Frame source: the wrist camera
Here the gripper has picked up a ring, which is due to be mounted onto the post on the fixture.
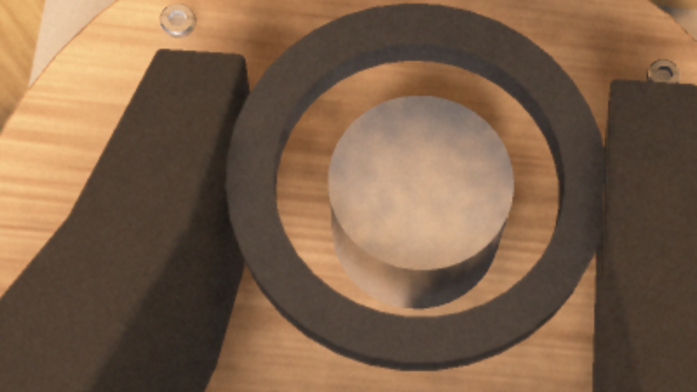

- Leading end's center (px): (419, 190)

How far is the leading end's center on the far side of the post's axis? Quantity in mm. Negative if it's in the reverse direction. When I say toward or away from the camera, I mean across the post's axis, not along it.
-4.2
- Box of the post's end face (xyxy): [328, 95, 513, 269]
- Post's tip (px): (421, 181)

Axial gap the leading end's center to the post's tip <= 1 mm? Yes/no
No
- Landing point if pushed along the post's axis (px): (416, 215)
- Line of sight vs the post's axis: 19 degrees
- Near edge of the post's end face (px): (411, 269)
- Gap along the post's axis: 8.9 mm
